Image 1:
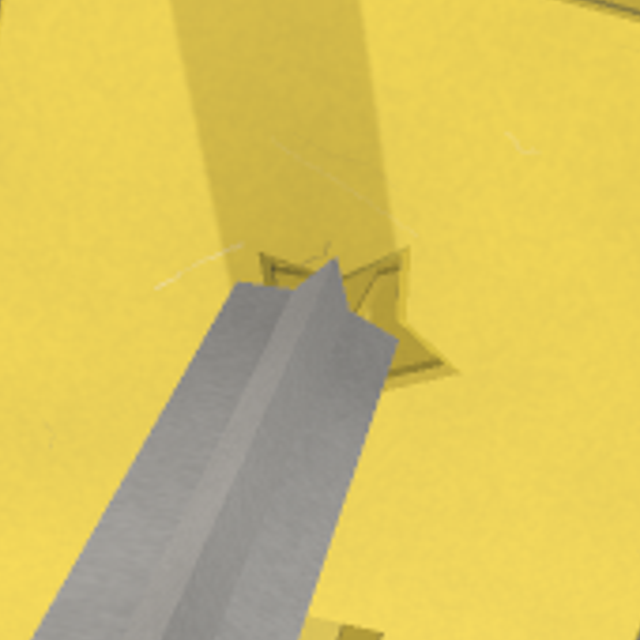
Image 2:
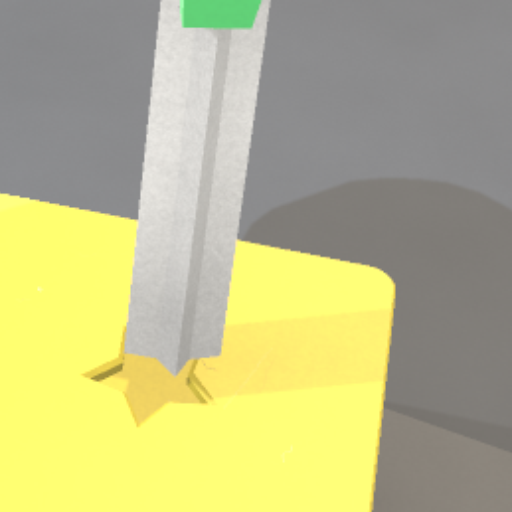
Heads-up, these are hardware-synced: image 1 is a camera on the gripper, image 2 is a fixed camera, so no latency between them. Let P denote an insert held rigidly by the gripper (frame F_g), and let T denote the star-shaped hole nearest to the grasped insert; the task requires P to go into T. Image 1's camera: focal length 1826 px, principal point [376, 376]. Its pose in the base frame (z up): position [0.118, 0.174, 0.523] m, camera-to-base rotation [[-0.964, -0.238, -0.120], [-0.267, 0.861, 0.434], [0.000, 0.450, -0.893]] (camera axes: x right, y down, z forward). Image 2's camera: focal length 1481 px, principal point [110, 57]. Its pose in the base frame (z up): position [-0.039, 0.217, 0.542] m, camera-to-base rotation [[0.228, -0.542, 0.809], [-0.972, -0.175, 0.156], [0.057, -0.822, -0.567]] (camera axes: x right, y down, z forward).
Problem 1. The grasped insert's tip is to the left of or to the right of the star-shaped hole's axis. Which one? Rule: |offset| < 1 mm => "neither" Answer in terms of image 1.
left
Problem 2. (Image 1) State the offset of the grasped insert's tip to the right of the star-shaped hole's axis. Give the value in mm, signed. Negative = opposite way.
-2.4
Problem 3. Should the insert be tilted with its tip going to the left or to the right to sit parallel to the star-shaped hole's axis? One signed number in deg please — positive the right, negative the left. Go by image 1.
-8
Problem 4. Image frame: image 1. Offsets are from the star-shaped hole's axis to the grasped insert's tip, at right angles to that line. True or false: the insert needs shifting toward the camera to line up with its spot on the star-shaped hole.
False
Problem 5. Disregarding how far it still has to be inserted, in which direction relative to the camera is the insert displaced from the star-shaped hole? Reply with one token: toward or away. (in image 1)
toward
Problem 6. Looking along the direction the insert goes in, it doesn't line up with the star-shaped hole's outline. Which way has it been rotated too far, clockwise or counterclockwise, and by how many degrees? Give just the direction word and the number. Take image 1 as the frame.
counterclockwise 15
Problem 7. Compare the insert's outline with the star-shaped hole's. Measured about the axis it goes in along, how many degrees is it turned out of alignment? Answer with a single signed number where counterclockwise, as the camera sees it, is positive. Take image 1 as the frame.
+15 degrees
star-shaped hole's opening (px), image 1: [340, 342]
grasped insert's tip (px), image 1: [309, 334]
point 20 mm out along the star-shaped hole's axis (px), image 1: [335, 466]
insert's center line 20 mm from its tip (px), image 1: [257, 451]
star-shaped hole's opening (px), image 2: [153, 373]
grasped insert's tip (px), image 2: [170, 344]
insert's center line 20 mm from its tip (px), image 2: [185, 222]
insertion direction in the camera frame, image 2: [-0.06, 0.82, 0.57]
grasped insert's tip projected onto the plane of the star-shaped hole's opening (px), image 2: [169, 361]
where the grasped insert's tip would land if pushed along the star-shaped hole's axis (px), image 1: [311, 316]
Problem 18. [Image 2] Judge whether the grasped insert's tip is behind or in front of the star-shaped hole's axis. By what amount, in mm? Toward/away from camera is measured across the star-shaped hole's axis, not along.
2.6 mm behind
